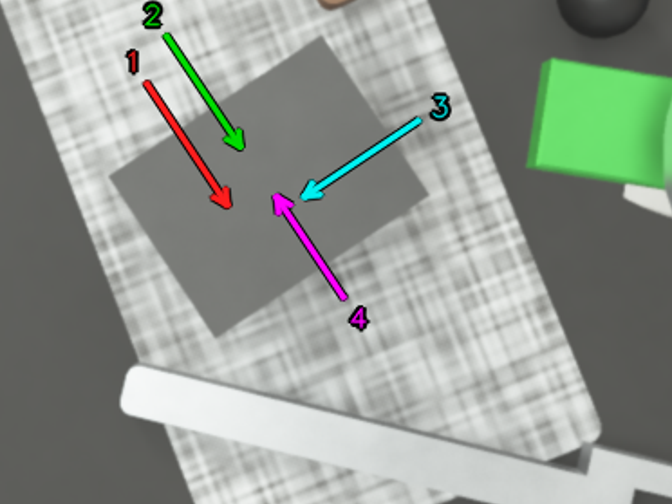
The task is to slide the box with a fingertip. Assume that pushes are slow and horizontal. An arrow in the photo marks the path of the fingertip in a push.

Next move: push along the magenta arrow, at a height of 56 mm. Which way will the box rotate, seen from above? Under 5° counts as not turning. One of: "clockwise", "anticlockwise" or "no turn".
no turn
